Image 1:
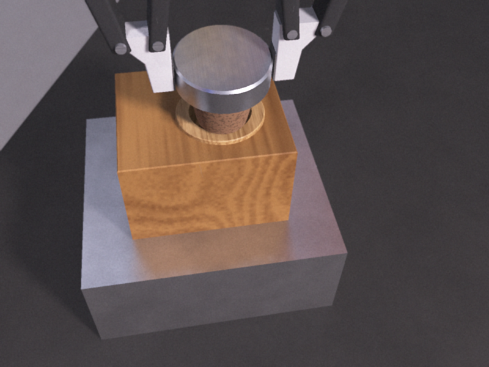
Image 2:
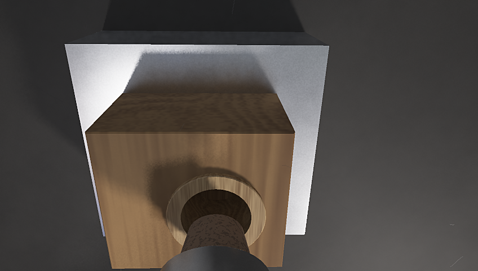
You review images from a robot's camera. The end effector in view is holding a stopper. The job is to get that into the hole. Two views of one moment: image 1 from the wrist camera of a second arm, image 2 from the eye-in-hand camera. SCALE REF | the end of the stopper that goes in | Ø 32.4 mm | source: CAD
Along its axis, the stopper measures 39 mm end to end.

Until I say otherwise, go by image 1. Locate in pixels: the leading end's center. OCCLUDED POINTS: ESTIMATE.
(221, 114)
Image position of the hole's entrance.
(220, 110)
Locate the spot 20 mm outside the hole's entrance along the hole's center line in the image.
(219, 79)
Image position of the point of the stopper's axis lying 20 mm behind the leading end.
(222, 86)
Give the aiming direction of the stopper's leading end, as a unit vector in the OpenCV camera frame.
[-0.05, 0.57, 0.82]
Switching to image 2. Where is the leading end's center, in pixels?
(215, 234)
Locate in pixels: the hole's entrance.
(216, 219)
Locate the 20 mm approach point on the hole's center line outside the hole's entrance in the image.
(214, 250)
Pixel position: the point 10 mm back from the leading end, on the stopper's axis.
(215, 252)
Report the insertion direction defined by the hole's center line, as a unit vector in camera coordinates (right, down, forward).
[-0.02, -0.42, 0.91]
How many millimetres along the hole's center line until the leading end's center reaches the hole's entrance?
2.8 mm
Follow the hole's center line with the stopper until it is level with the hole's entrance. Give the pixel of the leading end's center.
(216, 230)
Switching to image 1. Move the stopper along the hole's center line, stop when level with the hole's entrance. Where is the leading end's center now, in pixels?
(221, 119)
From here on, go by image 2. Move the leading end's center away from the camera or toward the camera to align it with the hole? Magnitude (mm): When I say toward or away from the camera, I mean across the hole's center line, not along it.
Toward, 6.7 mm
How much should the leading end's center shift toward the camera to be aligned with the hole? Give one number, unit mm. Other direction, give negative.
+6.7
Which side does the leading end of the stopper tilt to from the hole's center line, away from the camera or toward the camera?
Toward
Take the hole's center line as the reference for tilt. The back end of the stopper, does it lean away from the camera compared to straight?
Yes
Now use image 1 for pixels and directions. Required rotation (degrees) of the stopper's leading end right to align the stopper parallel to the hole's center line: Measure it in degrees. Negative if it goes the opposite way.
+1
